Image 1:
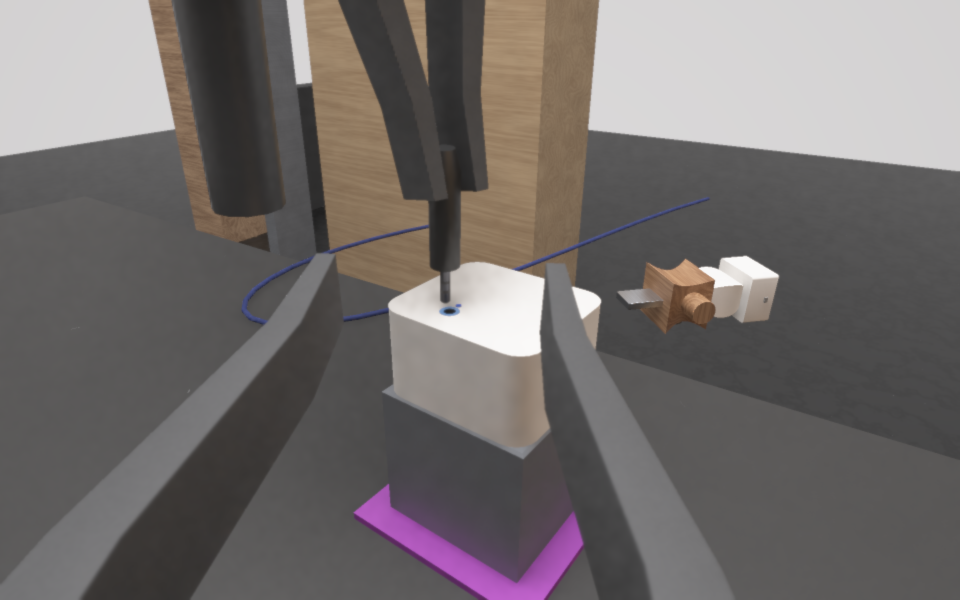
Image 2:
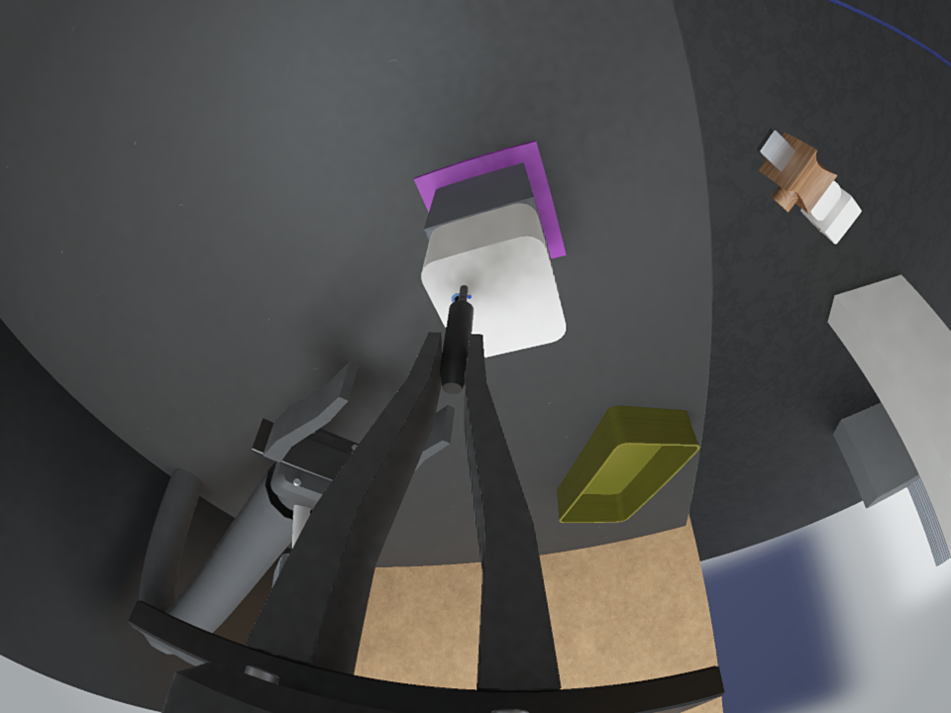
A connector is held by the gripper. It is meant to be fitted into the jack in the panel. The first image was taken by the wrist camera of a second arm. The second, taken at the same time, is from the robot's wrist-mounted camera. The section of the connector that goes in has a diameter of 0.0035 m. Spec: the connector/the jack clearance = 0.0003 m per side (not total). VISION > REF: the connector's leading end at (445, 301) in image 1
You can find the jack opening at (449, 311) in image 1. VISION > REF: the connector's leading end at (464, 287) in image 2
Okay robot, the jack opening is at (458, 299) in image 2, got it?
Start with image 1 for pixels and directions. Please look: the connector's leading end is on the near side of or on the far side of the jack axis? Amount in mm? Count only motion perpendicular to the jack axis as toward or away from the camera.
far side, 6.9 mm
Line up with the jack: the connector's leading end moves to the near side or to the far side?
near side
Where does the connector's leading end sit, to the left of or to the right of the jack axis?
left
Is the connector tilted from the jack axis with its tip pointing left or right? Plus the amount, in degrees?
left, 1 degree
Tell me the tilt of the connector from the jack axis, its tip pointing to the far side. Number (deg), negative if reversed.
+5
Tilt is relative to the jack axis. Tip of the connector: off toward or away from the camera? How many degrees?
Away, 5°
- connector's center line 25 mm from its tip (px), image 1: (444, 234)
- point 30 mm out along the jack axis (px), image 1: (448, 224)
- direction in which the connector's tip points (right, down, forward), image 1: [-0.02, 0.86, 0.51]
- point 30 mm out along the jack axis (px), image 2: (454, 346)
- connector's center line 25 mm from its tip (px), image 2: (459, 329)
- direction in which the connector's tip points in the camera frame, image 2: [0.05, -0.77, 0.64]
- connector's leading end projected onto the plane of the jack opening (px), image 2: (464, 287)
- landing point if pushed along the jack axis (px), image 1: (445, 302)
